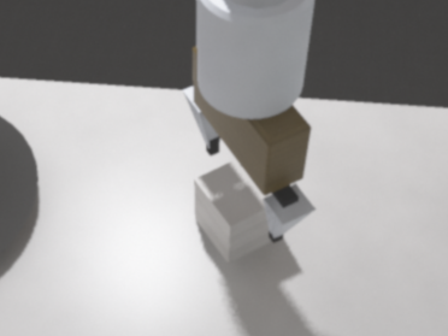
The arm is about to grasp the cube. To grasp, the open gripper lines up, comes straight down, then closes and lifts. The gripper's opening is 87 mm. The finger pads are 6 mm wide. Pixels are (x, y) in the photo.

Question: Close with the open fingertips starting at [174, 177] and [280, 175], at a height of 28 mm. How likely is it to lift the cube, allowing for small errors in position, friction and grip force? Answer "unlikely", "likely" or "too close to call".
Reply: unlikely
